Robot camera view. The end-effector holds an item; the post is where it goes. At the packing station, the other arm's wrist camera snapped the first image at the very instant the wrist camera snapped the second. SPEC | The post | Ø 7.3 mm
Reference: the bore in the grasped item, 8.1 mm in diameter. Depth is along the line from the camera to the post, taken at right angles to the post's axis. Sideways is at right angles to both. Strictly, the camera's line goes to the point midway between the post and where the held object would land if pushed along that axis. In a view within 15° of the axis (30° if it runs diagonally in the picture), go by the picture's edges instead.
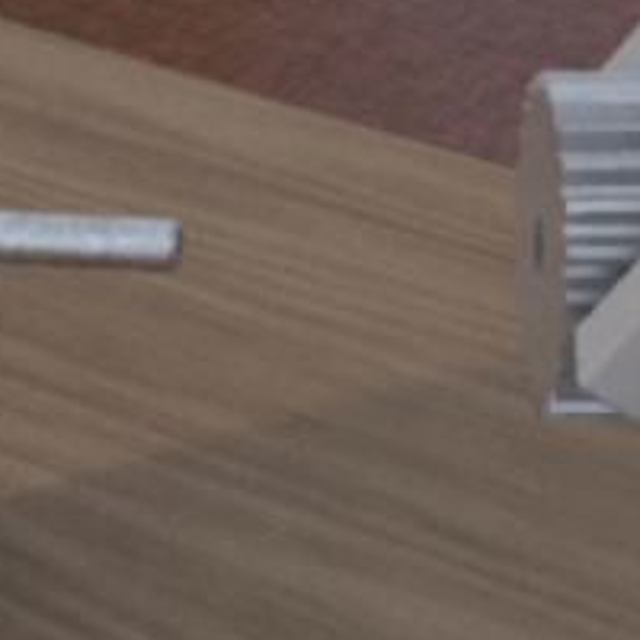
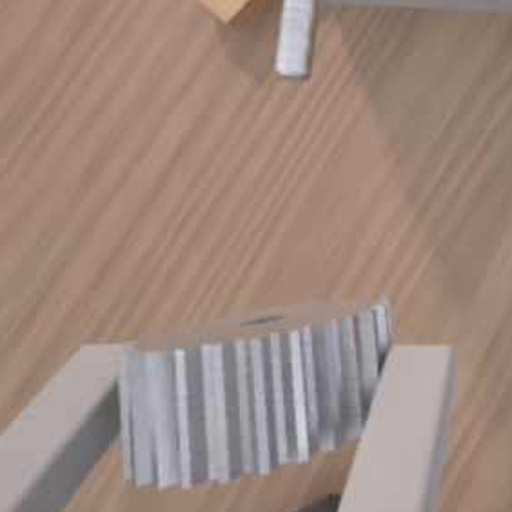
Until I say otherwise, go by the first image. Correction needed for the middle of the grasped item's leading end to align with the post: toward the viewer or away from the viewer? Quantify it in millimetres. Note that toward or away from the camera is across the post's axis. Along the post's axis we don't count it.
0.4 mm toward
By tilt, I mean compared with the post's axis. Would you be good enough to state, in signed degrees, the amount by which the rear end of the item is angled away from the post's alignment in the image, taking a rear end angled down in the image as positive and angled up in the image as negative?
-3.5°
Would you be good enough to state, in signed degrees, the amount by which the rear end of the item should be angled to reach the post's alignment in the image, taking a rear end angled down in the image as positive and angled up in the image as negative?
+3.5°
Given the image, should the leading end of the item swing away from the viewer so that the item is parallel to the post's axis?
Yes
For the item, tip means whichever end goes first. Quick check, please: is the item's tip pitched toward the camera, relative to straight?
Yes
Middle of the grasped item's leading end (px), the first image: (538, 245)
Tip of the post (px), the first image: (179, 246)
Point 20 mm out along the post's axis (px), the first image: (323, 253)
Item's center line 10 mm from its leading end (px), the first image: (611, 244)
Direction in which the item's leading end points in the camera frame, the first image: [-0.99, 0.00, -0.11]
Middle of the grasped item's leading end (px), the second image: (264, 320)
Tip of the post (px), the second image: (292, 78)
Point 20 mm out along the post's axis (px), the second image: (280, 172)
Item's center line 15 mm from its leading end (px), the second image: (270, 399)
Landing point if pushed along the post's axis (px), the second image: (295, 76)
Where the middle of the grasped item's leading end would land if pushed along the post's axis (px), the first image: (180, 227)
